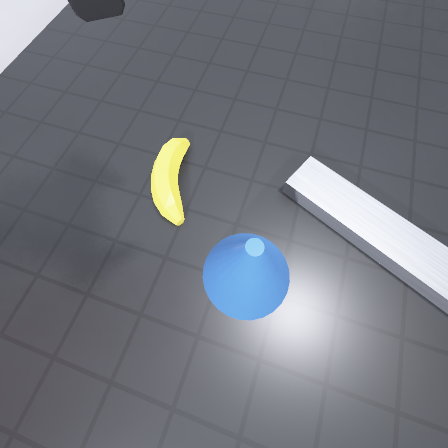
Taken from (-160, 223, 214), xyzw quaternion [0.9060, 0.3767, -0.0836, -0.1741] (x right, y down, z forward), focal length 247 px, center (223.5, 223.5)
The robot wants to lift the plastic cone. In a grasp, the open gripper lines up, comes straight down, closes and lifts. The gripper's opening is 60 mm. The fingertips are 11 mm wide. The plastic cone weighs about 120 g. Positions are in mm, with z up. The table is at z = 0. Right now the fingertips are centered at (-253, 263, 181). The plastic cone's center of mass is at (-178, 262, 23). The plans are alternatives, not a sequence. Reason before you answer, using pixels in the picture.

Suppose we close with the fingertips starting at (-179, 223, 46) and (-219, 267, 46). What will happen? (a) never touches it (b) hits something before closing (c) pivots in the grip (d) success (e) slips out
Open fingertips: (209, 301) and (214, 217)
Their height above the table: 46 mm
Way in: clear.
Between the pads: nothing. They close 2 mm to the side of it.
Answer: a

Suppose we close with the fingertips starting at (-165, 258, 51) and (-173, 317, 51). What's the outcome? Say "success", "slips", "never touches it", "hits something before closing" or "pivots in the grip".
Open fingertips: (261, 277) and (308, 210)
Their height above the table: 51 mm
Way in: a finger hits the plastic cone at (257, 267).
Answer: hits something before closing

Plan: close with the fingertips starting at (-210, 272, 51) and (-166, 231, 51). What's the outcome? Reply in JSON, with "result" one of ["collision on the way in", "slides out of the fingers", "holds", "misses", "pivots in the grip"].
Open fingertips: (228, 218) and (230, 306)
Their height above the table: 51 mm
Way in: clear.
The fingers overlap it by 19 mm from their tips.
They meet a corner or a slope.
That's too steep for friction to hold.
Answer: {"result": "slides out of the fingers"}

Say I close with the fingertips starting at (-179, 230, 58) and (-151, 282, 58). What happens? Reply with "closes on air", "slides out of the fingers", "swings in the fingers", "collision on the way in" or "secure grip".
Open fingertips: (214, 291) and (305, 264)
Their height above the table: 58 mm
Way in: clear.
The fingers overlap it by 13 mm from their tips.
They meet a corner or a slope.
That's too steep for friction to hold.
Answer: slides out of the fingers
